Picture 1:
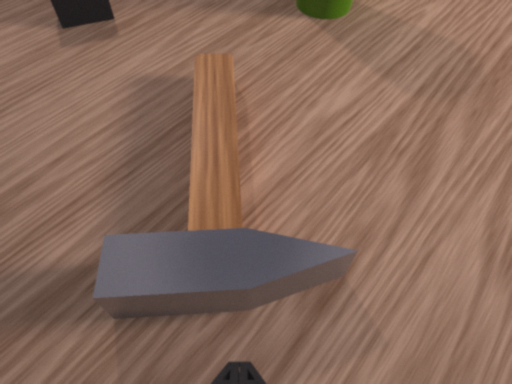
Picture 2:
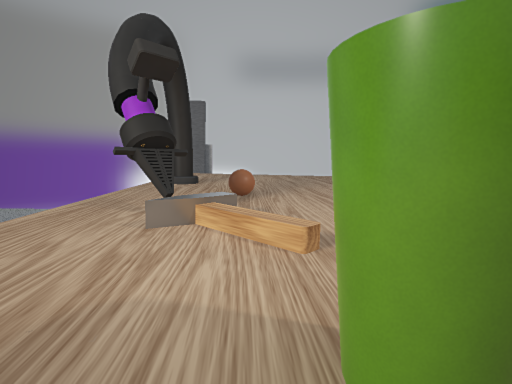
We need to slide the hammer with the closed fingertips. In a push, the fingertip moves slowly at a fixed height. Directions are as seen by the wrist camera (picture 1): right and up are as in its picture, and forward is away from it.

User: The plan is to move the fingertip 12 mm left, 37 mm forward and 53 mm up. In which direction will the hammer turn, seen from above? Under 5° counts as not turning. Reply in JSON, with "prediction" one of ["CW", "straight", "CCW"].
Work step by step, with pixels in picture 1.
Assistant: The push goes from [239, 377] to [218, 229].
In picture 1, it goes mostly up.
The center of mass is at [209, 259]. Projected to the push's height, it's at [207, 249].
The push's line passes right of the center of mass.
Pushing up, right of the center of mass, turns it counterclockwise.
Answer: {"prediction": "CCW"}
